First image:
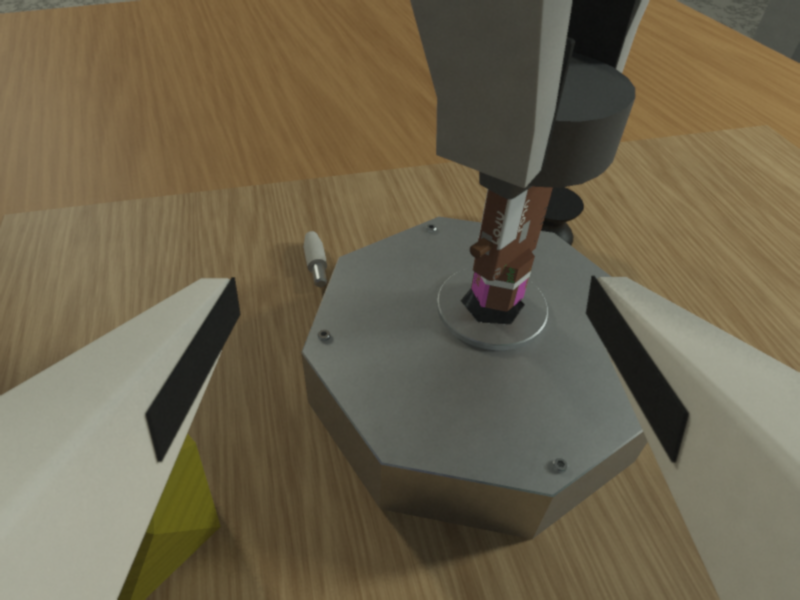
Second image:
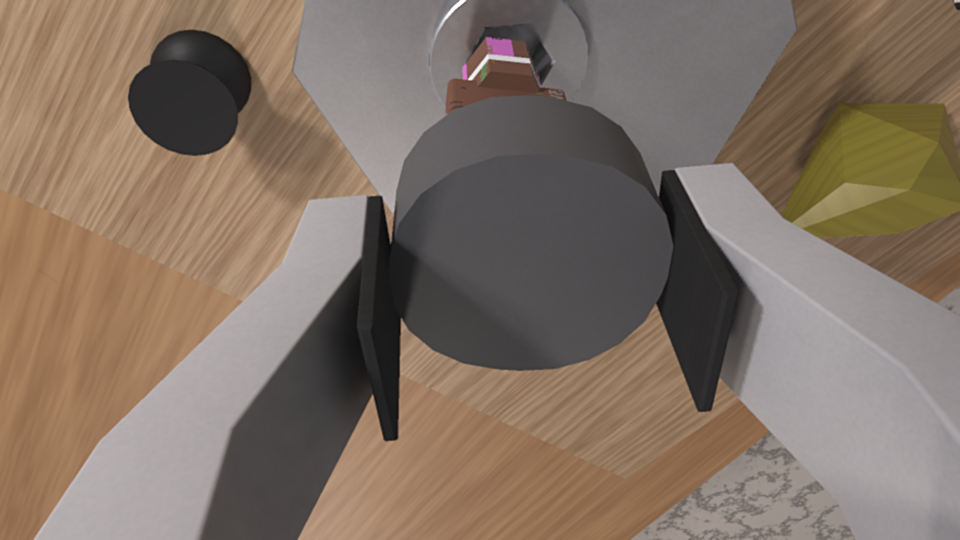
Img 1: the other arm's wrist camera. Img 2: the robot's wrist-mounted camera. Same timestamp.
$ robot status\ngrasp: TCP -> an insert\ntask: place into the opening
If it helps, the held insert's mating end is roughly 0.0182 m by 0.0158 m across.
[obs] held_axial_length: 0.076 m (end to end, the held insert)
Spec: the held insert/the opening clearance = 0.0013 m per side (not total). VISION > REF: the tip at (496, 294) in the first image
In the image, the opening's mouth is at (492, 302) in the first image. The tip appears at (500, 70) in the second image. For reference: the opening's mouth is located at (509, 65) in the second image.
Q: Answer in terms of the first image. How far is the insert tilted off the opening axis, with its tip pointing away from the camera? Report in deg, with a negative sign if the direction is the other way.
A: -2

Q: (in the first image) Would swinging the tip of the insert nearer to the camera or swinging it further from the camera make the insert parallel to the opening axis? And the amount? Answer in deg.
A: 2° further

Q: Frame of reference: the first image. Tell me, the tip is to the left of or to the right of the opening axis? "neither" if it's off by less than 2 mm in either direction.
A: neither

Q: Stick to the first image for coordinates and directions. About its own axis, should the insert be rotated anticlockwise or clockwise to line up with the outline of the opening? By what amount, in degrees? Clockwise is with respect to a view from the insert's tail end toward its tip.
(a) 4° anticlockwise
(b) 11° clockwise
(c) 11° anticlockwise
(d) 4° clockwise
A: c

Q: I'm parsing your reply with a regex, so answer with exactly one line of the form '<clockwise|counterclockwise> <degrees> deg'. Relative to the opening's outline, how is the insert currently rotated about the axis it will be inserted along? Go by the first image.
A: clockwise 11 deg

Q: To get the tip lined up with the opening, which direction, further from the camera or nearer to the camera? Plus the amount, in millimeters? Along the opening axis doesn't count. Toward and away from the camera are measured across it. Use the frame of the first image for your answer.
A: 2 mm nearer

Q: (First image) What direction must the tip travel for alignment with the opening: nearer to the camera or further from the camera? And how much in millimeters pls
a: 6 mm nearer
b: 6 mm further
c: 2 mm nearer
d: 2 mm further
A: c
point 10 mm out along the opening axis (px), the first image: (497, 281)
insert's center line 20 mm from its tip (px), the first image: (507, 249)
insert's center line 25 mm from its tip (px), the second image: (507, 120)
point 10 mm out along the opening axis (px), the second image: (513, 83)
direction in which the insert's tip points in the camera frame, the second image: [-0.04, -0.64, 0.77]
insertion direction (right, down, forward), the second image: [-0.07, -0.64, 0.77]
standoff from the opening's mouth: 2 mm
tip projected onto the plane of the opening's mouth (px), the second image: (499, 66)
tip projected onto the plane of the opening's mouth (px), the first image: (495, 298)
